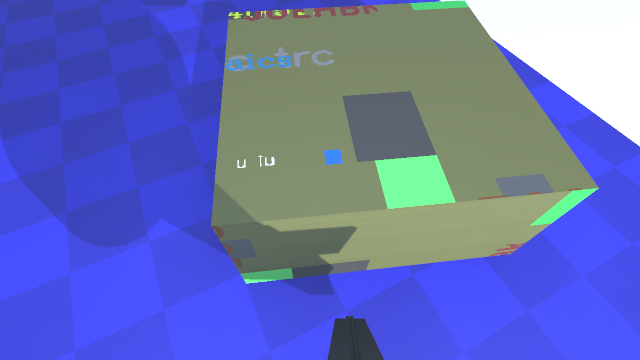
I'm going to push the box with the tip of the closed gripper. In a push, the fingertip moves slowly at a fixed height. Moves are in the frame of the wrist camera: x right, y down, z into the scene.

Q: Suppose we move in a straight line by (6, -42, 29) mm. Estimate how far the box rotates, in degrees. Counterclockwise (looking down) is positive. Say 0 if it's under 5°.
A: 0
